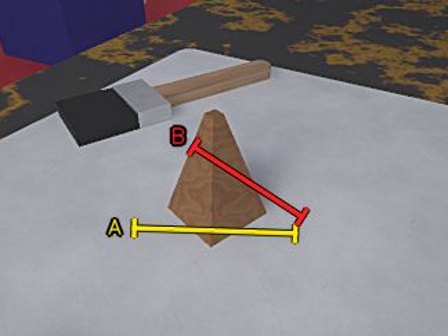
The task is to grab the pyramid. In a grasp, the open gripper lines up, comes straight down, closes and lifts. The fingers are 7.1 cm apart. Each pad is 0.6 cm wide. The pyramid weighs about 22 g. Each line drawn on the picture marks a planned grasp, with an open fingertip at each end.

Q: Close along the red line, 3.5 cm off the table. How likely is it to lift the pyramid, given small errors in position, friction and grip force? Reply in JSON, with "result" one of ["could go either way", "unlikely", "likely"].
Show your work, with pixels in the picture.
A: Open fingertips: (194, 147) and (302, 216)
Way in: clear.
The fingers overlap it by 2.5 cm from their tips.
Width at the pads: 1.9 cm
Once gripped, the pads press on it about 15° from head-on.
Weight: about 22 g
Center of mass: (215, 185), 0.2 cm horizontally from the middle of where it's gripped
The pads can hold that.
Answer: {"result": "likely"}
